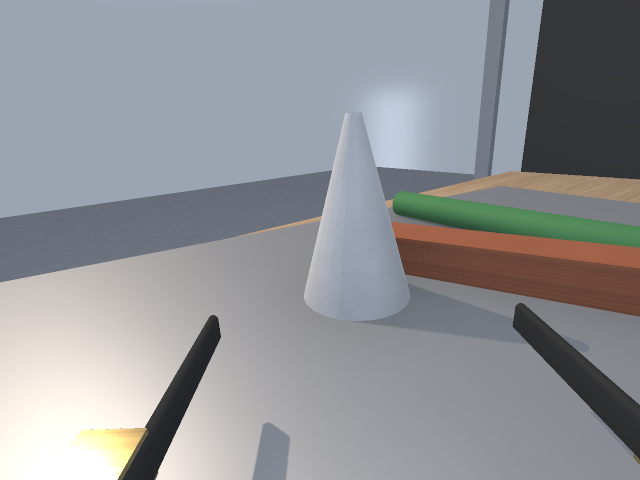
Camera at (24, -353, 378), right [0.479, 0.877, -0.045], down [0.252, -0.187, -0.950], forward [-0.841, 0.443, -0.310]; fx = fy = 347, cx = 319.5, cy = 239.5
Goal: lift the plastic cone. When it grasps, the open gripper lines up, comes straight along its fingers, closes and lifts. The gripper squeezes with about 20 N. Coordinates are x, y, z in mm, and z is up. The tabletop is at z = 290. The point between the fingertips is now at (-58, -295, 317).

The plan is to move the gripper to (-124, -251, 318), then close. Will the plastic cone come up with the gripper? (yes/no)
yes

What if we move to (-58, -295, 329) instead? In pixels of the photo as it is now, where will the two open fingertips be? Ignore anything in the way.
(215, 292) and (517, 280)

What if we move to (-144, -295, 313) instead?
(183, 259) and (360, 252)

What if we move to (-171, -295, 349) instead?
(166, 187) and (333, 179)

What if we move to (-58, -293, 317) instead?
(225, 324) and (515, 313)
